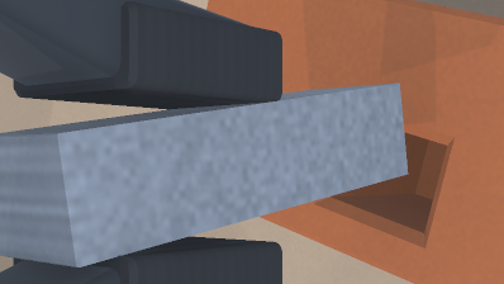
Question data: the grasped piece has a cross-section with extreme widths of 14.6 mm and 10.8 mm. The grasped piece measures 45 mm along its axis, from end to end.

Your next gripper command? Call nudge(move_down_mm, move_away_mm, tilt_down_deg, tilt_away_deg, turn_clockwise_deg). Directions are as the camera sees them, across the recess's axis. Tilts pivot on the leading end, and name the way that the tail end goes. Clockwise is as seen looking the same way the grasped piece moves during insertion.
nudge(5.3, 1.3, -10, -5, 17)
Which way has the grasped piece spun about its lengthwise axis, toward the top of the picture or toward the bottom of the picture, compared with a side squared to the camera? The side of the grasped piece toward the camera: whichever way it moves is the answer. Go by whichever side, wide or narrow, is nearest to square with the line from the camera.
Down
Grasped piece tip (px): [356, 130]
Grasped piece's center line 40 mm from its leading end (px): [72, 188]
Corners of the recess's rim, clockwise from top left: [344, 114], [441, 145], [418, 234], [324, 197]
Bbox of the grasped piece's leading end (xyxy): [308, 82, 408, 174]
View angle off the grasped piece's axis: 40°
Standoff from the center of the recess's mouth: 7.8 mm
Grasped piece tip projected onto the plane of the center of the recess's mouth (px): [390, 132]
